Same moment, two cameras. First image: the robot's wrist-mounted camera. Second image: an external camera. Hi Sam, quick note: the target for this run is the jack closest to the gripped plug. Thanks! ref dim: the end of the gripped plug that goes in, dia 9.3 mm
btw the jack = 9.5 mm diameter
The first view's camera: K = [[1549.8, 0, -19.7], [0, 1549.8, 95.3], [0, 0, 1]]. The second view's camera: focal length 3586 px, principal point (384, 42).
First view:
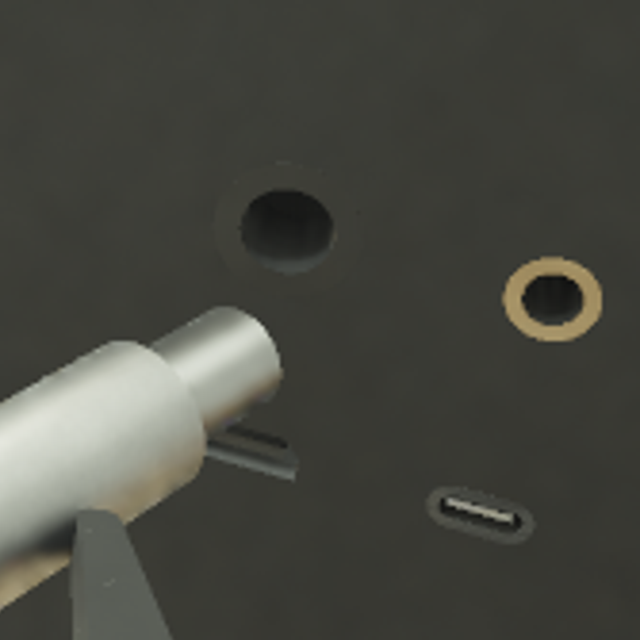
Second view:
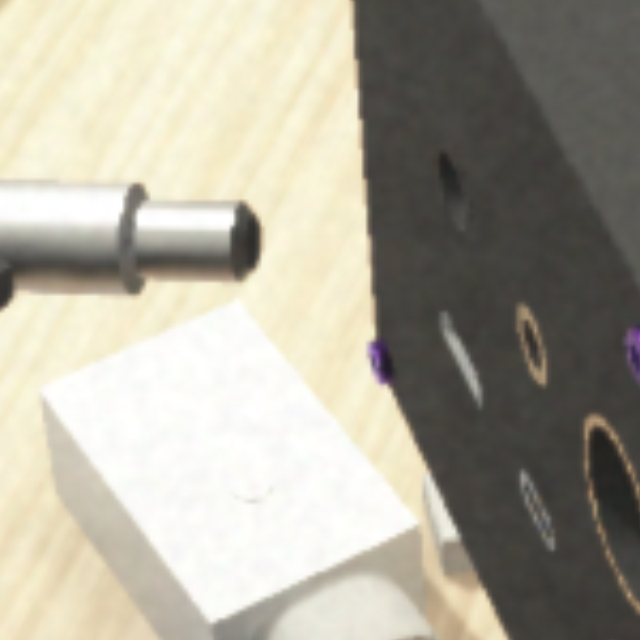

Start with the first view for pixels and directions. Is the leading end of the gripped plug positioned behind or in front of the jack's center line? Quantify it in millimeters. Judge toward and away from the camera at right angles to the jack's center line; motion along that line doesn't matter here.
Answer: 1 mm behind
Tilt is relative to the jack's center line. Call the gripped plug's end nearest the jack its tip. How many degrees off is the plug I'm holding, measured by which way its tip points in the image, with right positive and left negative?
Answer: 30°
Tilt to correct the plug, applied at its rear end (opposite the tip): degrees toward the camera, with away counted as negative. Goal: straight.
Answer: 7°
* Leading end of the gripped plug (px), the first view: (247, 349)
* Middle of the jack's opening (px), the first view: (287, 231)
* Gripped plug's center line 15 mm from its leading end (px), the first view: (135, 419)
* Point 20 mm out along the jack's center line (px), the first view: (266, 325)
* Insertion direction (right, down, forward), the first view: [0.27, -0.35, 0.90]
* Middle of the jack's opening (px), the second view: (452, 190)
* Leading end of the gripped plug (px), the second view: (253, 242)
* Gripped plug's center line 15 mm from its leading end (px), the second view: (127, 239)
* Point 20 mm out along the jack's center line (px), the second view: (284, 234)
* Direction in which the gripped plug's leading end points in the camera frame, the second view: [0.97, 0.01, -0.26]
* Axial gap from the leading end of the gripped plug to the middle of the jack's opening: 23 mm
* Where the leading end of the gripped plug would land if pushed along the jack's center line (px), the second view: (449, 190)
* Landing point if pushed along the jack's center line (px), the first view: (275, 237)
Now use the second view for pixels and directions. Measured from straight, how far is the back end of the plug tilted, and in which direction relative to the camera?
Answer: 27°, away from the camera
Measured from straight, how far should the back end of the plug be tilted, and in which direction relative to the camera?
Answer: 27°, toward the camera
